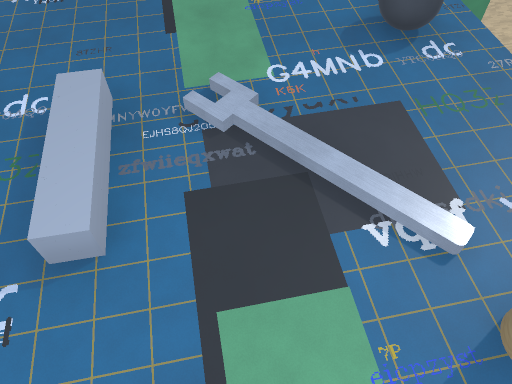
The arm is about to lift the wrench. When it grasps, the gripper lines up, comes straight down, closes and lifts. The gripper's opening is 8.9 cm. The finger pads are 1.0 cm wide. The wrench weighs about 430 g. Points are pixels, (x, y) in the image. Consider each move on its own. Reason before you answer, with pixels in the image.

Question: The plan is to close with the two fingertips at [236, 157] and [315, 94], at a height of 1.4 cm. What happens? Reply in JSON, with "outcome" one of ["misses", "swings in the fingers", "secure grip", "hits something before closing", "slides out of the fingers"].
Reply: Way in: clear.
Between the pads: nothing. They close 0.3 cm short of it.
Answer: {"outcome": "misses"}

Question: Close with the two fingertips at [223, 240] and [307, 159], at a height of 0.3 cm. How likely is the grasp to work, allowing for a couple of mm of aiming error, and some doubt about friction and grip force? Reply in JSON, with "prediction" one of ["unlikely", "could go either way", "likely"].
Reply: Way in: a finger hits the wrench at [321, 148].
Answer: {"prediction": "unlikely"}

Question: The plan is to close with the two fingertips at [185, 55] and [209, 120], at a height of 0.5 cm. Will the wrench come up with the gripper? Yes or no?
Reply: Way in: a finger hits the wrench at [216, 114].
Answer: No

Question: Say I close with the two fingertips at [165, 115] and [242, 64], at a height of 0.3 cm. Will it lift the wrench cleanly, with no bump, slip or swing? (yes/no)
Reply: Way in: clear.
The fingers overlap it by 0.8 cm from their tips.
Width at the pads: 4.1 cm
Once gripped, the pads press on it head-on.
Weight: about 430 g
Center of mass: [302, 147], 10.2 cm horizontally from the middle of where it's gripped
That's more twist than the pads can resist.
Answer: no

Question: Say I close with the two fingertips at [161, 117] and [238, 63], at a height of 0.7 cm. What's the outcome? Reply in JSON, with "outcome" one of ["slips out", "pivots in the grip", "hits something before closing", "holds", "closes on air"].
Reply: Way in: clear.
The fingers overlap it by 0.5 cm from their tips.
Width at the pads: 4.1 cm
Once gripped, the pads press on it head-on.
Weight: about 430 g
Center of mass: [302, 147], 10.2 cm horizontally from the middle of where it's gripped
That's more twist than the pads can resist.
Answer: {"outcome": "pivots in the grip"}
